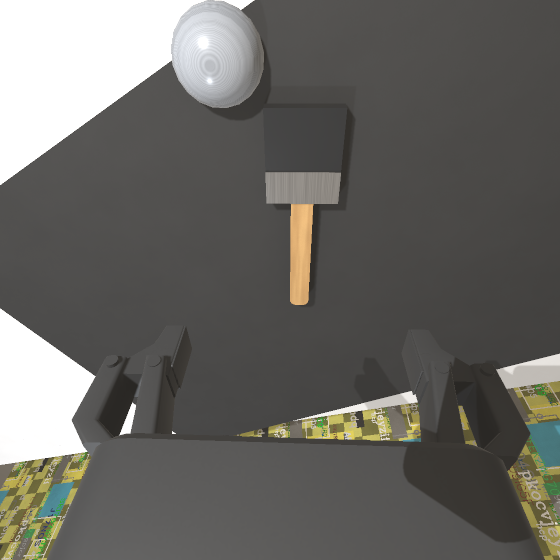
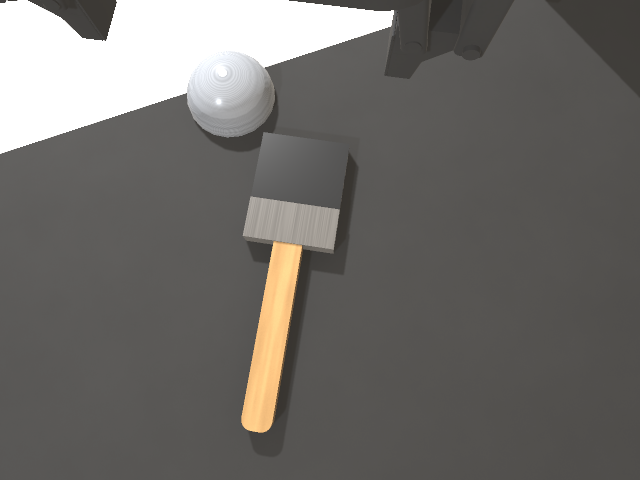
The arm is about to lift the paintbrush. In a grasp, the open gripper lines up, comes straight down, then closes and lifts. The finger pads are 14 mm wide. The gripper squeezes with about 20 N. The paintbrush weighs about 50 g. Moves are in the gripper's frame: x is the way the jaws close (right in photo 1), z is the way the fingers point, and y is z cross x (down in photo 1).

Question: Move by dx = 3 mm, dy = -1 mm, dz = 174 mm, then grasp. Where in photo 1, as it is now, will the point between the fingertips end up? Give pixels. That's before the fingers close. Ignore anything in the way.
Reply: (301, 166)

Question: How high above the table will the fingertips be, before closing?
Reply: 4 mm

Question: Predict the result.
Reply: It's held firmly, and lifts cleanly.
